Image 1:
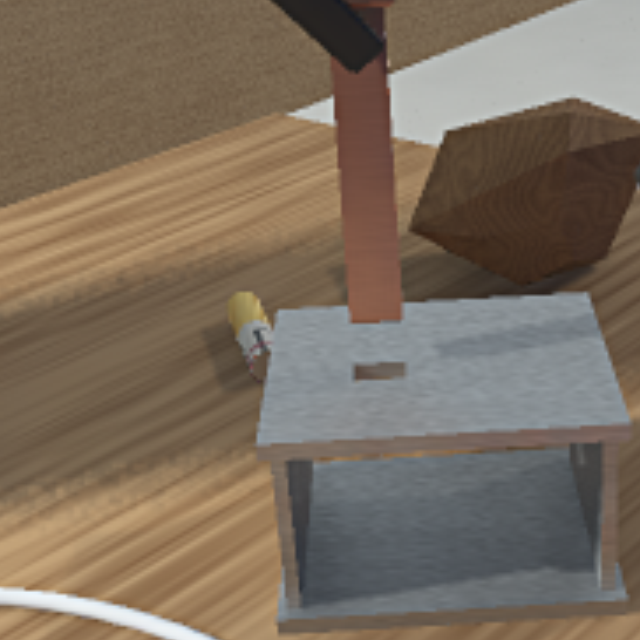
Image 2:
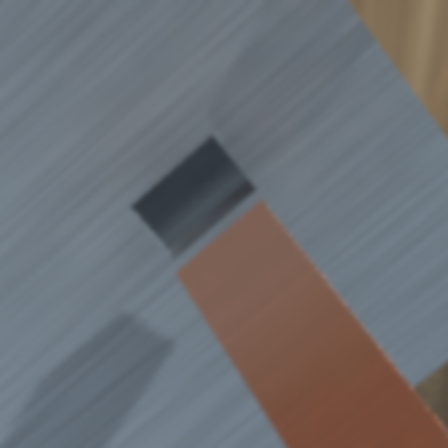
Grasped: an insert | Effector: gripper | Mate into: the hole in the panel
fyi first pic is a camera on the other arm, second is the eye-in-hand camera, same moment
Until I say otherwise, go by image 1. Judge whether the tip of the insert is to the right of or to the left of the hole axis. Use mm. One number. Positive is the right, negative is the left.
+0.2

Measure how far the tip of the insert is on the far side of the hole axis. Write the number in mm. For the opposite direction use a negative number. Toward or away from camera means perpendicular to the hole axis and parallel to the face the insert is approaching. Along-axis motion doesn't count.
+4.1

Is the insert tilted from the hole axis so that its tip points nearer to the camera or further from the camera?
Nearer

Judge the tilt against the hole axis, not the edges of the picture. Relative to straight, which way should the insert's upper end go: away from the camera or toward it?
Its upper end should go toward the camera.

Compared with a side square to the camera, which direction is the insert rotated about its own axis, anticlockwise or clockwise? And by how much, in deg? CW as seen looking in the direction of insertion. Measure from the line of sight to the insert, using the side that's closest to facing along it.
Can't tell exactly from this view: somewhere between 12° clockwise and 19° anticlockwise. A closer look or another angle would help.

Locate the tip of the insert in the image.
(376, 318)

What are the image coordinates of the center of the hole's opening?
(379, 371)

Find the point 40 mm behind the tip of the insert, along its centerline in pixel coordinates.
(364, 127)

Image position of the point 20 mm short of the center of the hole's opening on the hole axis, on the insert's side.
(373, 283)

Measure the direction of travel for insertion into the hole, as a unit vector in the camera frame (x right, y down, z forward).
[0.04, 0.89, 0.45]

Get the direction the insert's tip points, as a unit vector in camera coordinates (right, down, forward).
[0.05, 0.95, 0.32]

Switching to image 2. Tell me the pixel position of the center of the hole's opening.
(192, 198)

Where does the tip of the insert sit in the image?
(237, 258)

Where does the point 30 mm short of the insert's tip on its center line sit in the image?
(341, 404)

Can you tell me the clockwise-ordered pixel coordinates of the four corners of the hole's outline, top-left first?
(128, 207), (212, 134), (256, 189), (174, 260)

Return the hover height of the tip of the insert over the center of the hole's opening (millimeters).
10.4 mm

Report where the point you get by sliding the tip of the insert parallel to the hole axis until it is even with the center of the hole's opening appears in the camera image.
(215, 226)

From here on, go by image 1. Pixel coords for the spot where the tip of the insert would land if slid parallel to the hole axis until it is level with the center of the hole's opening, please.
(380, 362)

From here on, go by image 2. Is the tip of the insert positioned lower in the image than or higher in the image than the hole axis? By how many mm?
Lower, 3.1 mm

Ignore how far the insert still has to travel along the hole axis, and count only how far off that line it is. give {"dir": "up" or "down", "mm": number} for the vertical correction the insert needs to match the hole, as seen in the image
{"dir": "up", "mm": 3.1}

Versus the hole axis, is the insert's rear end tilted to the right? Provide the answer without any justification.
Yes
